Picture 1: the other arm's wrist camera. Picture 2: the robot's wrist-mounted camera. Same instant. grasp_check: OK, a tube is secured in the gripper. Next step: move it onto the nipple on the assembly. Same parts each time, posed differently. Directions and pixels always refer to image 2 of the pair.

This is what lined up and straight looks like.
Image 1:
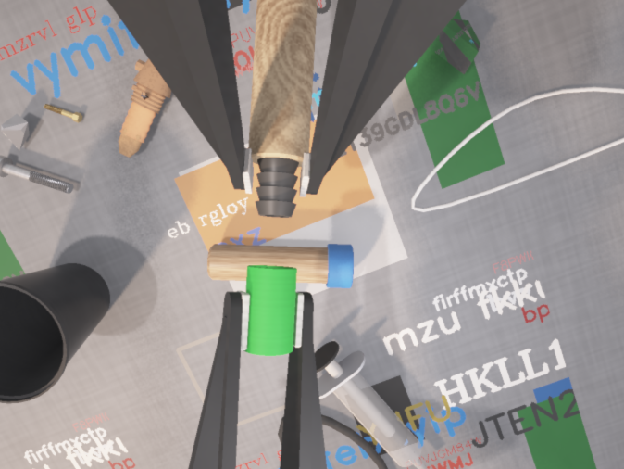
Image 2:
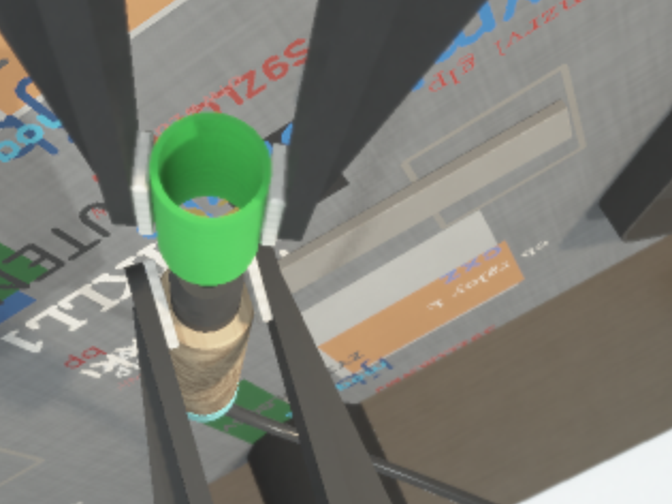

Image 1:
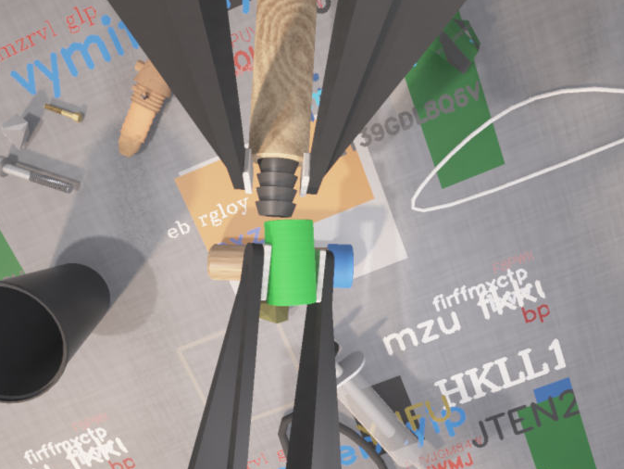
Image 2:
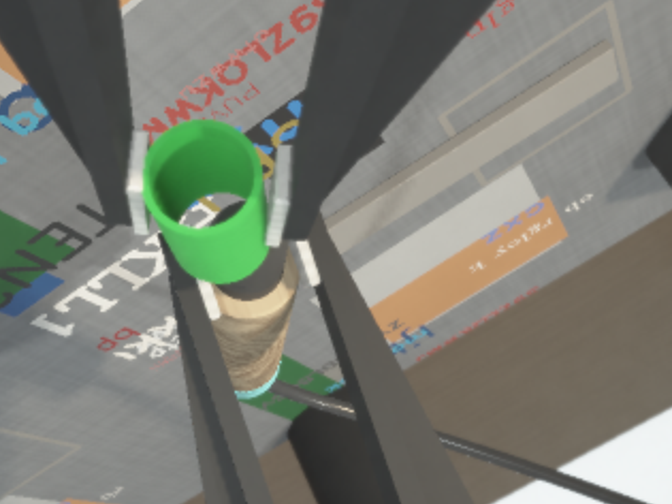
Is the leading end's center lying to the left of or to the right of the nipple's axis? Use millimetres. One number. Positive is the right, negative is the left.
-4.6
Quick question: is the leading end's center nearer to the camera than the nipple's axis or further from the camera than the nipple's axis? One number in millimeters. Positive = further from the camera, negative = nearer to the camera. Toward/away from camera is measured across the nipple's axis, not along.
-1.2
